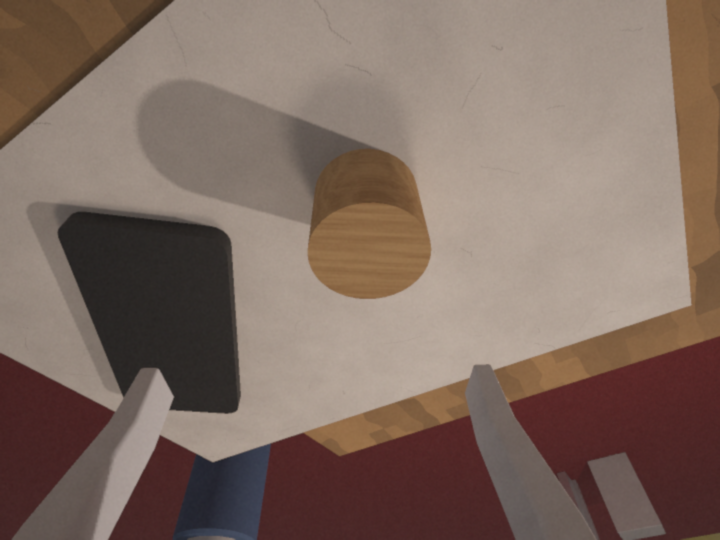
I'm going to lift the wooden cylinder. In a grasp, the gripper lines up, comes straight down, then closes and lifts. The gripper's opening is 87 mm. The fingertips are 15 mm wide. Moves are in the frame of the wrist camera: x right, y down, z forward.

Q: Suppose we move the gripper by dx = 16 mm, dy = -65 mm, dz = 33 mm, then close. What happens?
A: It slips out as the fingers close.
